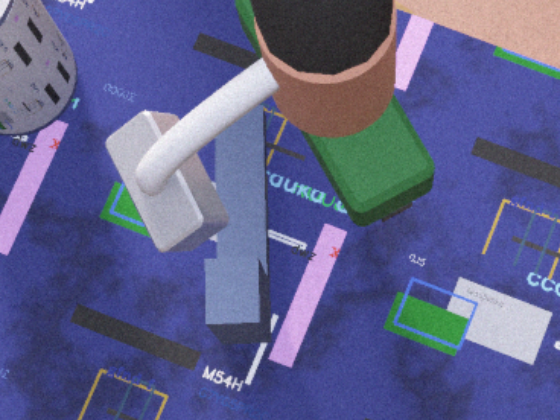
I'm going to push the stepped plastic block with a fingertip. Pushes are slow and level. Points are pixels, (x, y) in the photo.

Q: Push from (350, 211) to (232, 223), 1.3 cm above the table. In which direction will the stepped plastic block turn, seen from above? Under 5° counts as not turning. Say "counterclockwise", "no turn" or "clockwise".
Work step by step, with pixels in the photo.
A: In the photo, it goes mostly left.
The center of mass is at (240, 253).
The push's line passes above the center of mass.
Pushing left, above the center of mass, turns it counterclockwise.
Answer: counterclockwise
